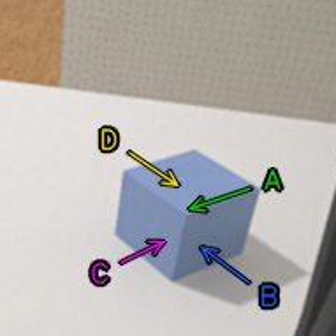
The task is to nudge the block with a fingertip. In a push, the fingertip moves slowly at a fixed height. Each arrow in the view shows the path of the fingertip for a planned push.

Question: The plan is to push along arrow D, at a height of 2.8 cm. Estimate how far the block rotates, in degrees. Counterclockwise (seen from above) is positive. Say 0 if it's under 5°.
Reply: -7
